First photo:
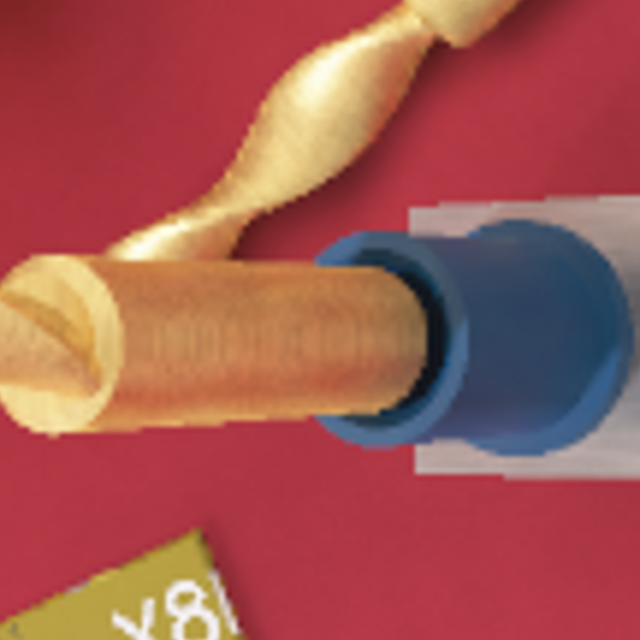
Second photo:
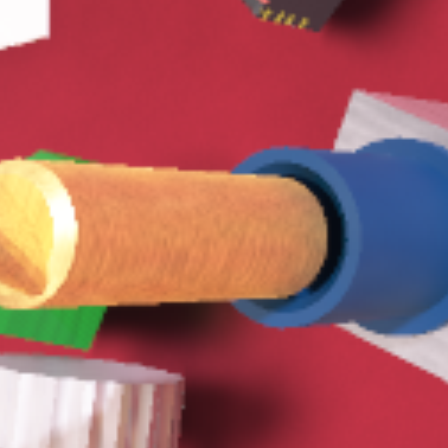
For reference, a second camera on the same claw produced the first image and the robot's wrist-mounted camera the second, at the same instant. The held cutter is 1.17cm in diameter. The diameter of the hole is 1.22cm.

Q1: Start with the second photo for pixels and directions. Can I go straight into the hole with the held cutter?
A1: Yes. It's lined up and straight, so guide it straight in.
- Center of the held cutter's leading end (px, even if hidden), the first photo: (372, 339)
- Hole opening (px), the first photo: (375, 338)
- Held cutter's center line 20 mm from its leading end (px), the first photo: (221, 341)
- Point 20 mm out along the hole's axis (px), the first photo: (223, 339)
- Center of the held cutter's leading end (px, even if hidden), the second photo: (282, 237)
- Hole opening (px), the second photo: (282, 237)
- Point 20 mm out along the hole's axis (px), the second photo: (157, 237)
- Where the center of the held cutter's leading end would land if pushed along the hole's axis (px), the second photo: (283, 237)
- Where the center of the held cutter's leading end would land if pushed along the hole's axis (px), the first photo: (374, 339)
